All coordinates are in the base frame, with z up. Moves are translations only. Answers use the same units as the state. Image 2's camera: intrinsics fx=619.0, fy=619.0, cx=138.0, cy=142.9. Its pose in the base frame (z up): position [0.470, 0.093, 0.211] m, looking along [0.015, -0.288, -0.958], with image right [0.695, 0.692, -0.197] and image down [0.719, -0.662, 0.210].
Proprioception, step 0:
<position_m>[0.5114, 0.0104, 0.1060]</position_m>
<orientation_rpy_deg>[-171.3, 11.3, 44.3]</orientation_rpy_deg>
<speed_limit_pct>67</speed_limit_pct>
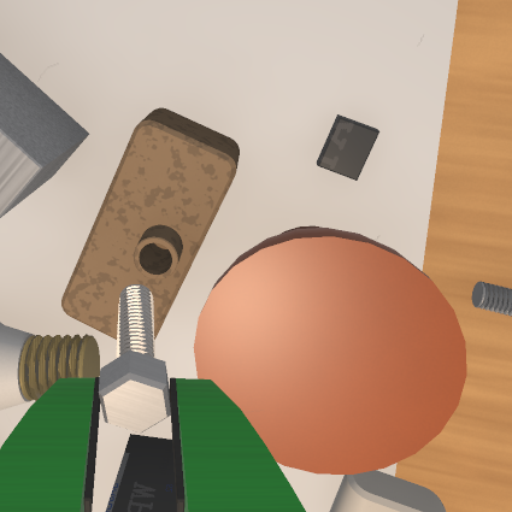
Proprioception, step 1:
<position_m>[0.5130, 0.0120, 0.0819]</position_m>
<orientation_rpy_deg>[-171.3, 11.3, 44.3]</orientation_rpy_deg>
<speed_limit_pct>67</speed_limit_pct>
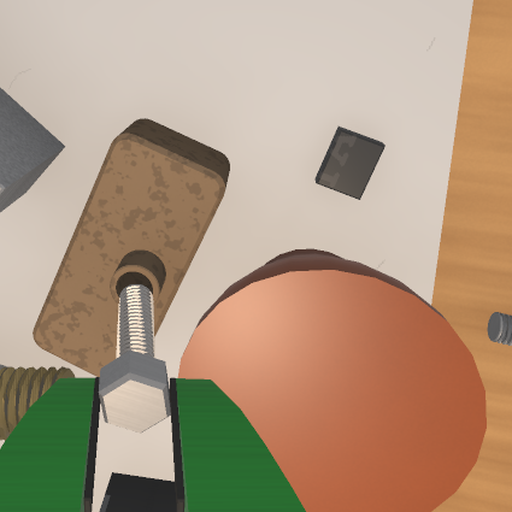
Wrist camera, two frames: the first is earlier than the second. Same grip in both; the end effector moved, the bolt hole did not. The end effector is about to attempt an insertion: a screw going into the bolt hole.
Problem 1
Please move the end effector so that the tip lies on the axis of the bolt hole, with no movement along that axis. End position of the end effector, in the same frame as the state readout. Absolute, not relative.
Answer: [0.5123, 0.0097, 0.0819]
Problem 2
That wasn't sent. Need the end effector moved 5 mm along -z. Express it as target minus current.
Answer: [0.0000, 0.0000, -0.0050]
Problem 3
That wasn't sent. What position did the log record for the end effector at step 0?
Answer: [0.5114, 0.0104, 0.1060]
